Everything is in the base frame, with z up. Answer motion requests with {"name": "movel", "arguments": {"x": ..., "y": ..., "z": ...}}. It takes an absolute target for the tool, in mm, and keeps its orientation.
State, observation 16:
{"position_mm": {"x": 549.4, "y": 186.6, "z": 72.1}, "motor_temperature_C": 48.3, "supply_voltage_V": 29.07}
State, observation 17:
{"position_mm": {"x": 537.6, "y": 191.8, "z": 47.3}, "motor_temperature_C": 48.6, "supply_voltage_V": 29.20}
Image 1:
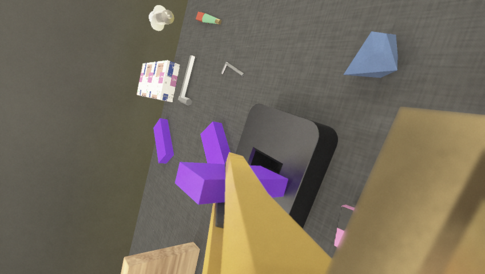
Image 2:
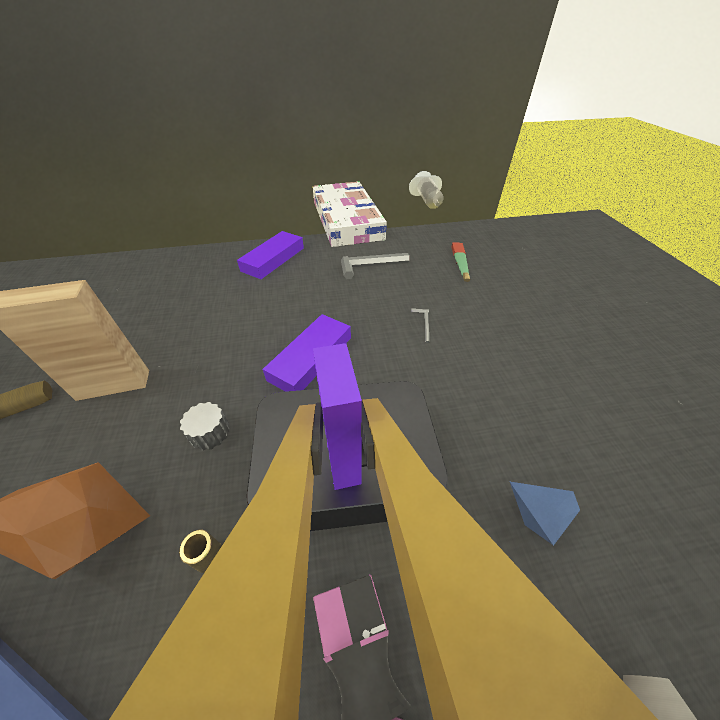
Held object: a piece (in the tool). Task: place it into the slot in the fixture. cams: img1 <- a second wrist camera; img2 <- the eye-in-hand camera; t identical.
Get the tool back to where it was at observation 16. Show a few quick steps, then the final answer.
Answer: Now at {"x": 537.6, "y": 191.8, "z": 47.3}
Move by {"x": 11.8, "y": -5.2, "z": 24.8}
x: 537.6 + 11.8 = 549.4
y: 191.8 - 5.2 = 186.6
z: 47.3 + 24.8 = 72.1
So: {"name": "movel", "arguments": {"x": 549.4, "y": 186.6, "z": 72.1}}
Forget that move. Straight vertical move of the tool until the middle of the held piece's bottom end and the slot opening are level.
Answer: {"name": "movel", "arguments": {"x": 537.6, "y": 191.8, "z": 47.1}}
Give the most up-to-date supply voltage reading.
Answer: 29.20 V
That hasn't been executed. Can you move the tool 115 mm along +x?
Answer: {"name": "movel", "arguments": {"x": 652.6, "y": 191.8, "z": 47.3}}
